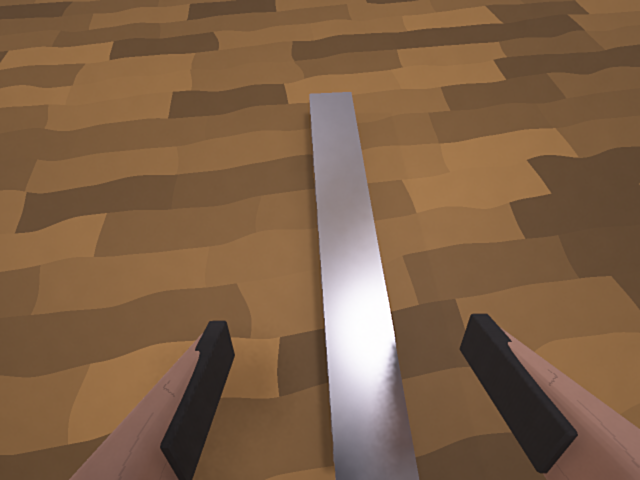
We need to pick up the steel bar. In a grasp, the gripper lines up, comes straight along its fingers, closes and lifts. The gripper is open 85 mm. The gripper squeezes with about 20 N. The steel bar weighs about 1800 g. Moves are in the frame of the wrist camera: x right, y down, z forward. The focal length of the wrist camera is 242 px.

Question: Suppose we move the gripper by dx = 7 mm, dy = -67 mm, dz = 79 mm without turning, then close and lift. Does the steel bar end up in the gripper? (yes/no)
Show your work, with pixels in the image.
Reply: Open fingertips: (283, 194) and (406, 191)
Their height above the table: 31 mm
Way in: clear.
Between the pads: nothing. They close 4 mm to the side of it.
Answer: no
